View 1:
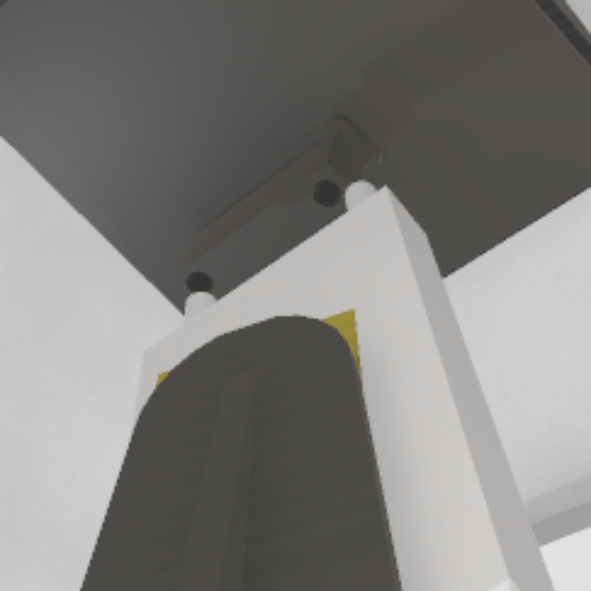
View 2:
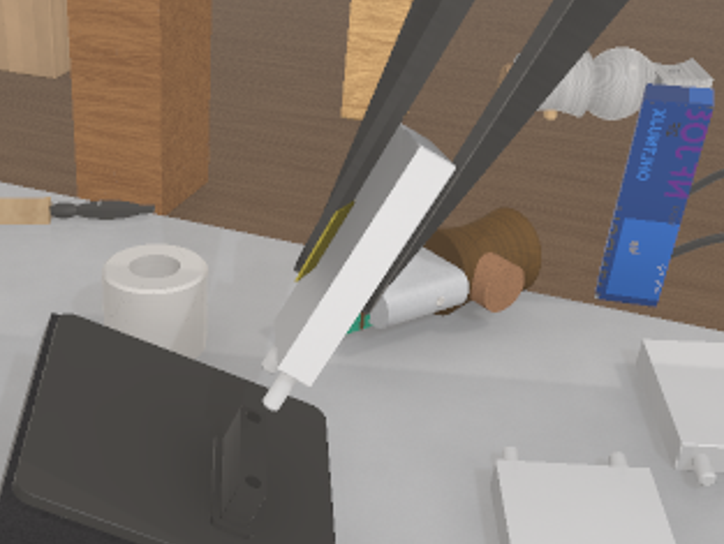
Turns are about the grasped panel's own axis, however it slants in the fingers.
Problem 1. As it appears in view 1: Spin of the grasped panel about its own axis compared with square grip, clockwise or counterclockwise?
counterclockwise
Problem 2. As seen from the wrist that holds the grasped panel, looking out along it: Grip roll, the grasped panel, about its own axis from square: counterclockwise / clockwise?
counterclockwise
